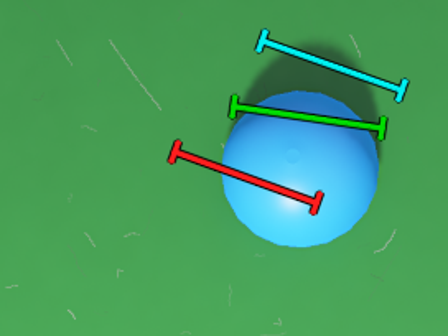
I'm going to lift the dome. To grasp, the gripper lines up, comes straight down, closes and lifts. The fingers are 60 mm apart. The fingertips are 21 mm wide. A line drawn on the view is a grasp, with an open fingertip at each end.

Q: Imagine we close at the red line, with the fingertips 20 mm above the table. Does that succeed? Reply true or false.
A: false
